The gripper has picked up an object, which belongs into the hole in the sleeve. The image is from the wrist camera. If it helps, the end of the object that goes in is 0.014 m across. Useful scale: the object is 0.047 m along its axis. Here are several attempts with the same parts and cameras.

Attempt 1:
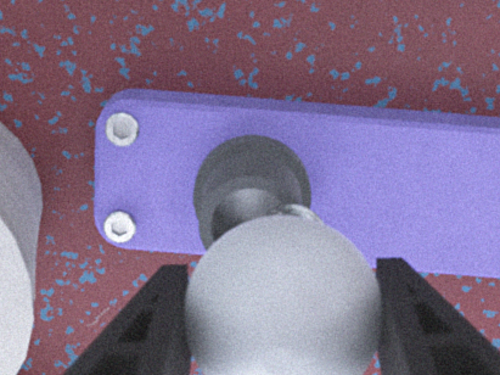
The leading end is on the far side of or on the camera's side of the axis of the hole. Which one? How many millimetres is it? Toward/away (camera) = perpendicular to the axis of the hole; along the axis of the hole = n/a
far side, 1.8 mm

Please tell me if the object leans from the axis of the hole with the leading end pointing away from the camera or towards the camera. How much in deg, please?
0°

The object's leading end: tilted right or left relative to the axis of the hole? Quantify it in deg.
right, 3°
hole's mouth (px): x=250, y=226
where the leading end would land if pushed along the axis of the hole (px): x=289, y=235

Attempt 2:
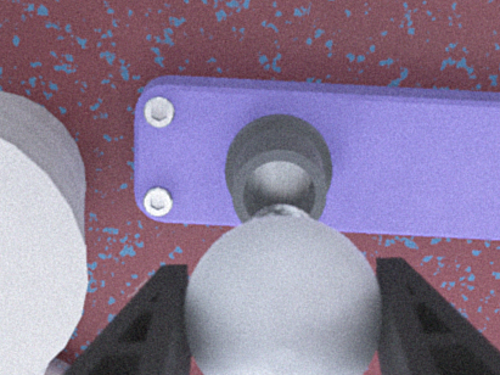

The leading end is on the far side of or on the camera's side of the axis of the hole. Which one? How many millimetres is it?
0.0 mm

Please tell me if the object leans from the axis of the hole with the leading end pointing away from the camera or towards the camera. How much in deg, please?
0°

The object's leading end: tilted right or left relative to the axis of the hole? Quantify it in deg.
0°
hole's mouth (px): x=279, y=196
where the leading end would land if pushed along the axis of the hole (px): x=279, y=196

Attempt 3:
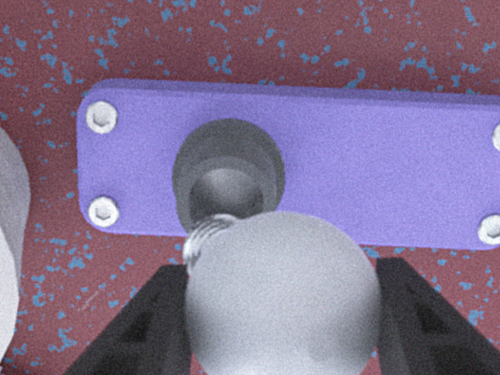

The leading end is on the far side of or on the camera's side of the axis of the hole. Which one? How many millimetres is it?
far side, 4.1 mm

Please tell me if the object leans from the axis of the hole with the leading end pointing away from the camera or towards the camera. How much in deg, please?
away, 6°

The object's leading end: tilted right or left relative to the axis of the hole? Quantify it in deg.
left, 21°
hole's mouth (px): x=225, y=205
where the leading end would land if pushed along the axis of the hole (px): x=219, y=224

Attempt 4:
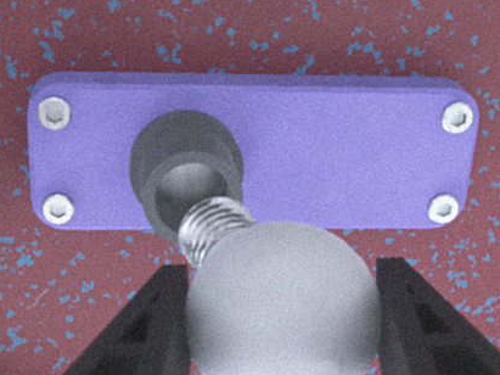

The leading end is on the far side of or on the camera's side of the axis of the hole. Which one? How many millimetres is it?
far side, 1.3 mm

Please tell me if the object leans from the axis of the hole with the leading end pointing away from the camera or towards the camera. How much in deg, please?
towards, 7°

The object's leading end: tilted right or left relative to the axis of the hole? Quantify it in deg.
left, 13°
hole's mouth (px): x=193, y=200
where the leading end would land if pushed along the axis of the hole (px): x=206, y=203

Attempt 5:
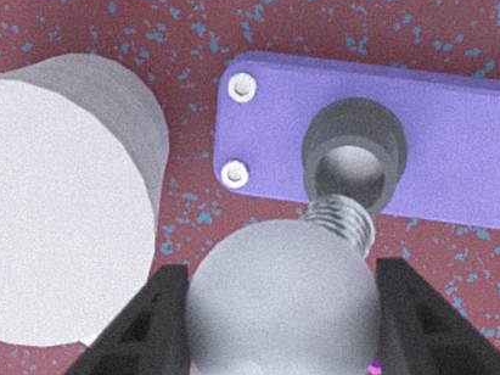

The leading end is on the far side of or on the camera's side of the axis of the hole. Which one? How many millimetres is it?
camera's side, 2.6 mm

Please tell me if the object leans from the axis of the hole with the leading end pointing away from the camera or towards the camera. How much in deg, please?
towards, 5°

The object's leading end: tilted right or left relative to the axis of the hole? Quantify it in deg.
right, 11°
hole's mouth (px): x=349, y=180
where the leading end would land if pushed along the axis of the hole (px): x=349, y=168

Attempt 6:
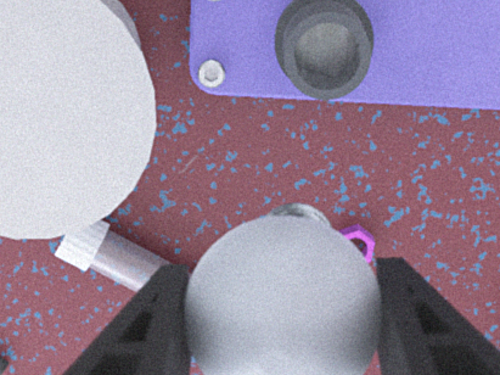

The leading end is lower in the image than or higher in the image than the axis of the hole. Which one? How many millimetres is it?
lower, 20.7 mm

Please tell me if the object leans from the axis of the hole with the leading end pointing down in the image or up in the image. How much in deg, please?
up, 1°

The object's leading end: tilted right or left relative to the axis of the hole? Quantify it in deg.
right, 5°
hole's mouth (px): x=327, y=56
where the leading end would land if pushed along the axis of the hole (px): x=290, y=147

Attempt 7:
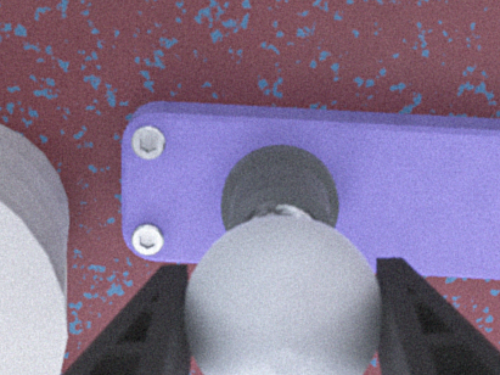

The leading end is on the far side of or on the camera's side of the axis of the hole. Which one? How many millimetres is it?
0.0 mm

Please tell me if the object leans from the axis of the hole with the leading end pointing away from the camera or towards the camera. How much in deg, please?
0°

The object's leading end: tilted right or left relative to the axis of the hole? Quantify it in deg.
0°
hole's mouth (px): x=280, y=237
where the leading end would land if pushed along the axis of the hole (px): x=280, y=237

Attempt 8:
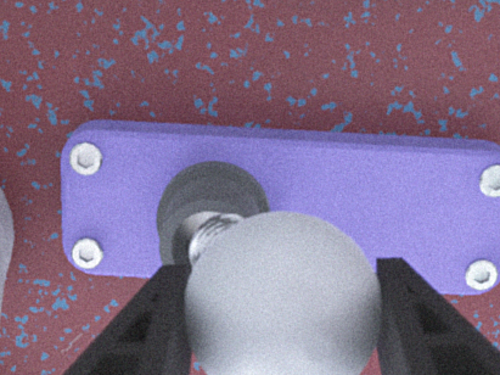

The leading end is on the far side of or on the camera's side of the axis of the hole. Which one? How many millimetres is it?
camera's side, 2.7 mm

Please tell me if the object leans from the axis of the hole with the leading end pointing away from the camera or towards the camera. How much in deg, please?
away, 4°

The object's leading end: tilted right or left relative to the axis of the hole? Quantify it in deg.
left, 18°
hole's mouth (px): x=209, y=248
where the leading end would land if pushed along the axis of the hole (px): x=225, y=237
